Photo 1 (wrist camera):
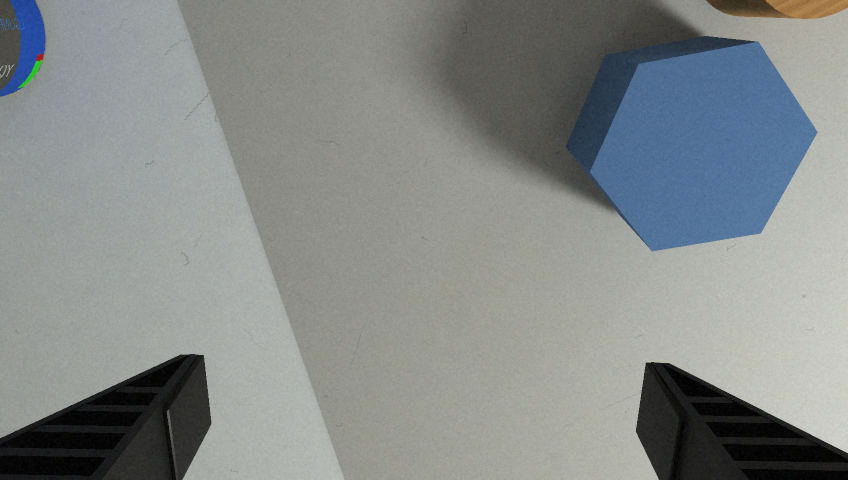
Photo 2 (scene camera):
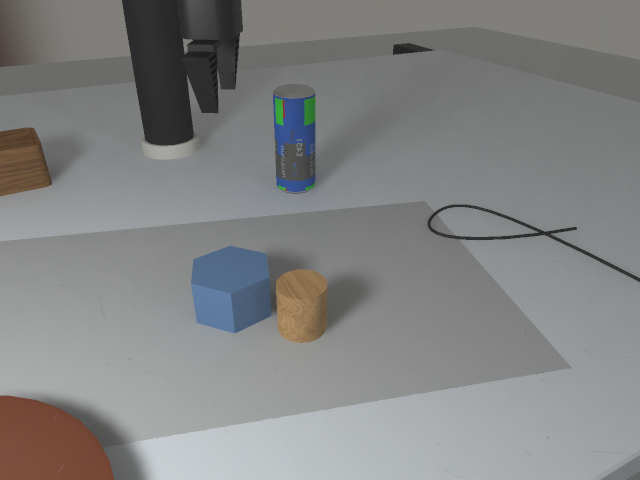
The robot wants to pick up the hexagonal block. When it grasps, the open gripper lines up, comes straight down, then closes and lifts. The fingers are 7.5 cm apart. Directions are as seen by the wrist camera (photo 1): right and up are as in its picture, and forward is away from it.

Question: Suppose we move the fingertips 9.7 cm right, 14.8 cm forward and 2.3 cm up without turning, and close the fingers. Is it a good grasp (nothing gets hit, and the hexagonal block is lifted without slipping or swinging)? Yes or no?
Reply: No

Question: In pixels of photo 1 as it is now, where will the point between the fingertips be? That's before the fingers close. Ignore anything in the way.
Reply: [667, 248]

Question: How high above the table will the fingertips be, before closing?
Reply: 1.9 cm
